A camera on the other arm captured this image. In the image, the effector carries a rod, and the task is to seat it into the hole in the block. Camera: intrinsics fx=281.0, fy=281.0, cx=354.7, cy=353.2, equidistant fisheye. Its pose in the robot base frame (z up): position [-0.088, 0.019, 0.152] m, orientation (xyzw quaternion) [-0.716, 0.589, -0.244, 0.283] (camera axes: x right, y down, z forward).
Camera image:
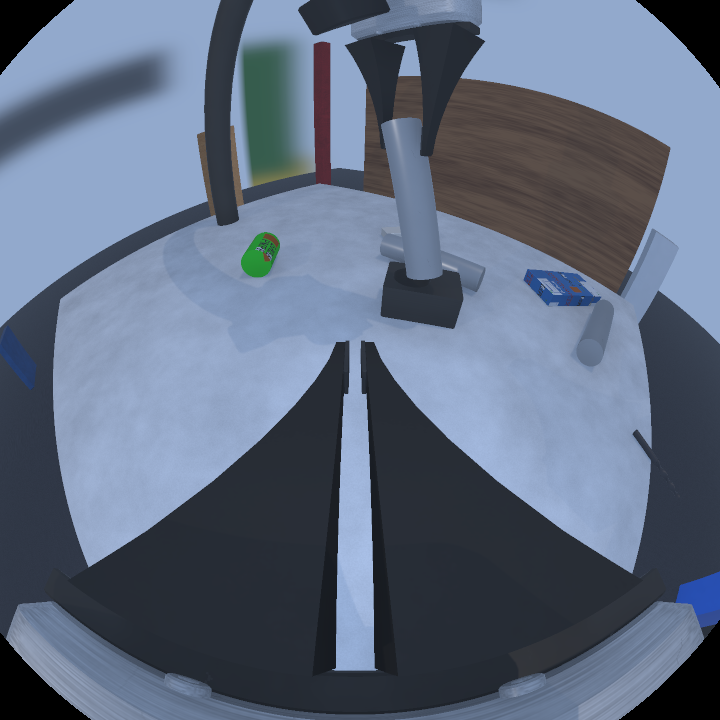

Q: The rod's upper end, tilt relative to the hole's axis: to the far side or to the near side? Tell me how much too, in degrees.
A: 10.7° to the far side
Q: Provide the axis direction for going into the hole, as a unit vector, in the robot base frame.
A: [0.00, 0.00, -1.00]
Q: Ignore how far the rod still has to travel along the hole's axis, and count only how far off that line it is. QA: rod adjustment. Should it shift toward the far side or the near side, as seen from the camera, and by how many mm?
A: Far side, 15.8 mm
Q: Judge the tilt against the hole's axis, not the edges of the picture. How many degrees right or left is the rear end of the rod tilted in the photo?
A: 15.1° left.
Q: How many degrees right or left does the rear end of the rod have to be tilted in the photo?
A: 15.1° right.
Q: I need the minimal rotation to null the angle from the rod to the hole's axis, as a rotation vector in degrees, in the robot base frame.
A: [14, -12, 0]
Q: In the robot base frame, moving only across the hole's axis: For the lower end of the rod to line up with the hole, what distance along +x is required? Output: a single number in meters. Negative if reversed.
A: 0.0165
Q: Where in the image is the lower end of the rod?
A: (424, 274)
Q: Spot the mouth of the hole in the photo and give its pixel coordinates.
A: (411, 277)
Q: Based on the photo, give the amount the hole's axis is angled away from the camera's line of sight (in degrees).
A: 60.5
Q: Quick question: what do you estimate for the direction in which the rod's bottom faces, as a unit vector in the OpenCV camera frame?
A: [0.19, 0.83, 0.52]
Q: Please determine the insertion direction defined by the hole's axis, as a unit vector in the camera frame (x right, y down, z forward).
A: [-0.02, 0.69, 0.72]
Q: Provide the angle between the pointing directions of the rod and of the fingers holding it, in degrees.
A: 18.4
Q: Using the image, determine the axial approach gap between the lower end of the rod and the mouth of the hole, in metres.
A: 0.0141
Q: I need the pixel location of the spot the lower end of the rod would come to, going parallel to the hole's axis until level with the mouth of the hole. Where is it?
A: (421, 288)
